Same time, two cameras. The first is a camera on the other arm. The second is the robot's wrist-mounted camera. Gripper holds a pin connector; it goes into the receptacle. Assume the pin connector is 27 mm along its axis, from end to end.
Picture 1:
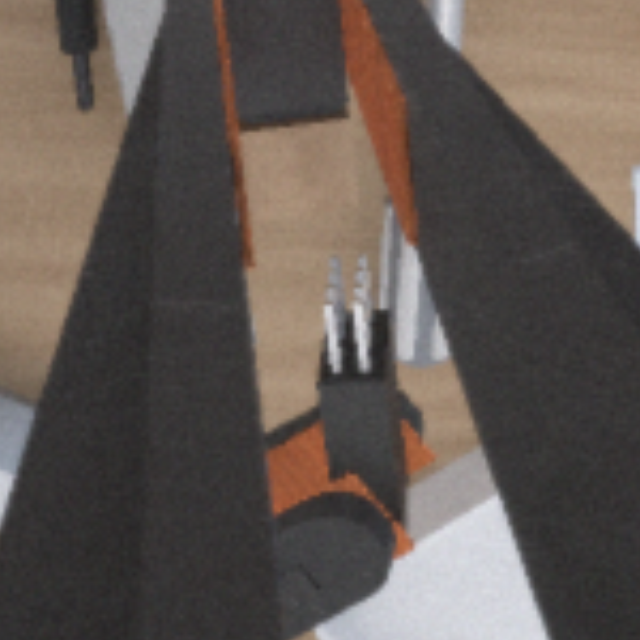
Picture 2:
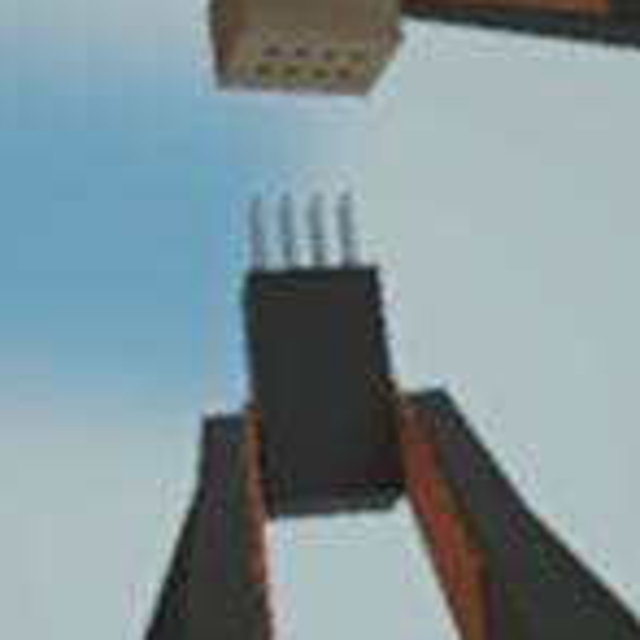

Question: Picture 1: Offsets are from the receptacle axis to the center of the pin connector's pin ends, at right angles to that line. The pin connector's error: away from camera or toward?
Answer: Away from the camera.
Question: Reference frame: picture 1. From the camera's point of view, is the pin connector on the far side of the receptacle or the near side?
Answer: The far side
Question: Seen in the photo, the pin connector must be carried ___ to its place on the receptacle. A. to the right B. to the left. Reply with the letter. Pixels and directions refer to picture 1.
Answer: B
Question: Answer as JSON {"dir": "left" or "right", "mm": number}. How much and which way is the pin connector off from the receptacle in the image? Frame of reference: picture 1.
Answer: {"dir": "right", "mm": 3}
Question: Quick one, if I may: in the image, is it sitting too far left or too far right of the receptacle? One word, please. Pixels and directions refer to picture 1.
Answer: right
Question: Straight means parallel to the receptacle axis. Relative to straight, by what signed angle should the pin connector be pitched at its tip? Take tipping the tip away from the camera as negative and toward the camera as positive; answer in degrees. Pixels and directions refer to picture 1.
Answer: -2°
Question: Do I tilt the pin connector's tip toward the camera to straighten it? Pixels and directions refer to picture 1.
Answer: No.
